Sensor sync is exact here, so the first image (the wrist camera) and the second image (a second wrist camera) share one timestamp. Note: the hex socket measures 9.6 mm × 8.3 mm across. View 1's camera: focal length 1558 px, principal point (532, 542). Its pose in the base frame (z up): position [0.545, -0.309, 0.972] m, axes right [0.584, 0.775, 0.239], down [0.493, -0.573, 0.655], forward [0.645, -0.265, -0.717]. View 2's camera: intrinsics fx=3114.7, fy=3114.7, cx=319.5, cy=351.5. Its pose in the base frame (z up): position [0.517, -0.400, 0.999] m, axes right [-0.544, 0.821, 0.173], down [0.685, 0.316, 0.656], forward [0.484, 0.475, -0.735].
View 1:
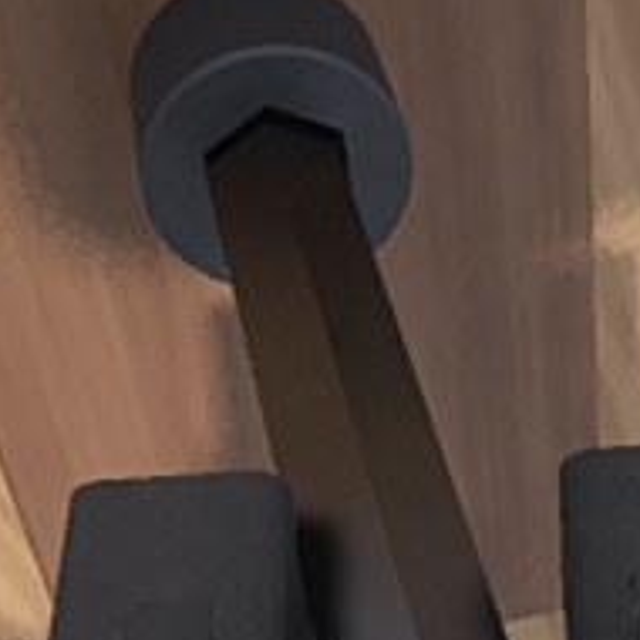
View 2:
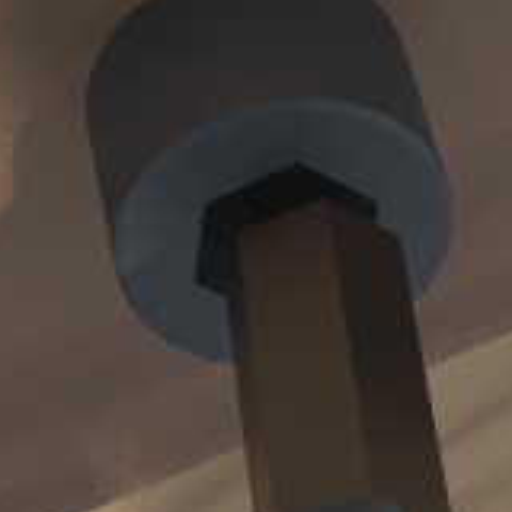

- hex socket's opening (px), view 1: (280, 178)
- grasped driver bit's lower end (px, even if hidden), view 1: (275, 184)
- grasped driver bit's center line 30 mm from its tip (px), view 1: (380, 547)
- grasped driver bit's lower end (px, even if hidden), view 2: (311, 260)
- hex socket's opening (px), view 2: (286, 242)
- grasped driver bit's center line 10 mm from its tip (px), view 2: (335, 415)
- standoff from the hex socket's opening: 2.4 mm
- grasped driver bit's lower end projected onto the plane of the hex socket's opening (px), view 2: (302, 228)
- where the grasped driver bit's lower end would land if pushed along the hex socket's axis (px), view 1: (270, 164)

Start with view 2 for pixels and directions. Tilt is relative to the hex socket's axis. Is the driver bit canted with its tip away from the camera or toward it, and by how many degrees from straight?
Tip toward the camera, 2.5°

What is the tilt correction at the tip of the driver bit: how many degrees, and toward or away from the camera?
2.5° away from the camera

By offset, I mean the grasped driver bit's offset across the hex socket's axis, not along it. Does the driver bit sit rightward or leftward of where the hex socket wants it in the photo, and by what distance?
Rightward, 0.9 mm

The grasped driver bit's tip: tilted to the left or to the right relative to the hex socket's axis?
right

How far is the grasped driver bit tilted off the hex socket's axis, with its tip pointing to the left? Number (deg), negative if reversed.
-4.3

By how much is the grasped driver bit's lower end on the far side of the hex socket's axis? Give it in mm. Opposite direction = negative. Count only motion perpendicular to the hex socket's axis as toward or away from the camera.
-0.6

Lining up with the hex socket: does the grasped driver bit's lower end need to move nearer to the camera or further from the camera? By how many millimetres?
further, 0.6 mm
